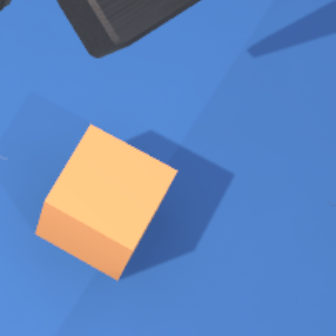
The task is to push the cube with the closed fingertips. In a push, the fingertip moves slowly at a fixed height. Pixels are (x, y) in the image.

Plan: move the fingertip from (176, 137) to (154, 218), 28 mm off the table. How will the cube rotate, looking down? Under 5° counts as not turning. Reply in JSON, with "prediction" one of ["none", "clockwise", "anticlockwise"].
{"prediction": "clockwise"}
